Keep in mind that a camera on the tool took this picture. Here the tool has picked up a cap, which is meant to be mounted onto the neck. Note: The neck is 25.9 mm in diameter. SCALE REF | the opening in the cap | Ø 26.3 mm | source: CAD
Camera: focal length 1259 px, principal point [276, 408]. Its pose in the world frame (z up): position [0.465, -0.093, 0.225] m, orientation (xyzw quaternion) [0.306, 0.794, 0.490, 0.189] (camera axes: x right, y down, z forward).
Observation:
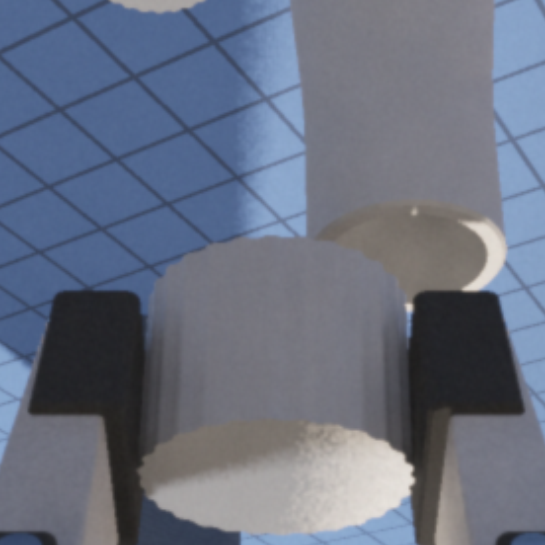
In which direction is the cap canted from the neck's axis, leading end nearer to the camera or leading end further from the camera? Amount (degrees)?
further, 1.4°

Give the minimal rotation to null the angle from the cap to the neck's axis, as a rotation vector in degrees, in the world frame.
[-1, 0, 0]

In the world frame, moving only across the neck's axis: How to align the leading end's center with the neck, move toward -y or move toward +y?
+y

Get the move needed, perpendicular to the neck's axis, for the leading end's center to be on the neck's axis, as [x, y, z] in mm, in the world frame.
[-10.3, 13.4, 0.0]

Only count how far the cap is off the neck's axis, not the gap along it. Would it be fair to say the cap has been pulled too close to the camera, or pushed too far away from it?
pulled

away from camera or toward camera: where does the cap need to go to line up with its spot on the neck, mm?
away from camera, 4.1 mm

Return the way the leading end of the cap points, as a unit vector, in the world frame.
[0.01, 0.03, -1.00]

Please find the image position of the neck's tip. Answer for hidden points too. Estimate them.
[406, 261]

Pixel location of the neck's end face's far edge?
[403, 311]

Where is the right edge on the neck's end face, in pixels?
[502, 258]

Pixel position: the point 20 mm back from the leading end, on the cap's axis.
[276, 455]

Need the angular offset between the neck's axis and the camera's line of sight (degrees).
56.8°

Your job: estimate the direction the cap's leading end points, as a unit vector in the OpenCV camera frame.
[0.01, -0.88, 0.47]

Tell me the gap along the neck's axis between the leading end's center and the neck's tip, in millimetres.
9.2 mm

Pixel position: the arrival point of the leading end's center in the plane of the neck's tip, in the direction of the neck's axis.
[277, 248]

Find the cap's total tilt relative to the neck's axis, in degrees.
1.5°
